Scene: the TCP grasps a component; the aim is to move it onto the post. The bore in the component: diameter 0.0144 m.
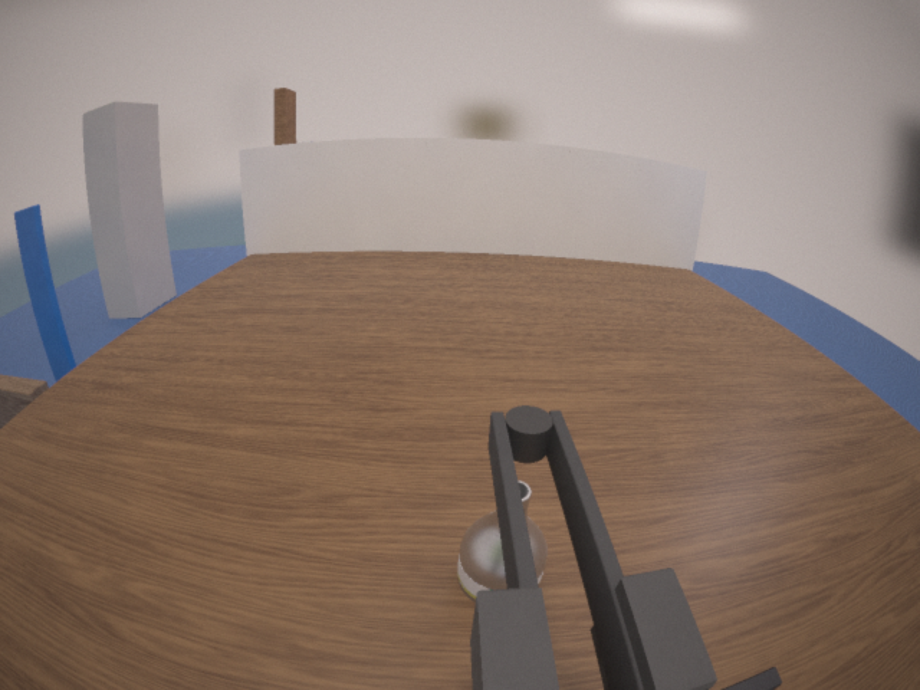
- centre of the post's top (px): (516, 490)
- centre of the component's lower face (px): (524, 448)
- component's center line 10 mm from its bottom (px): (527, 428)
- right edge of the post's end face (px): (531, 492)
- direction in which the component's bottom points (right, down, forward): [0.00, 0.89, 0.45]
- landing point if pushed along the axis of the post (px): (517, 489)
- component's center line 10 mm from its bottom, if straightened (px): (528, 428)
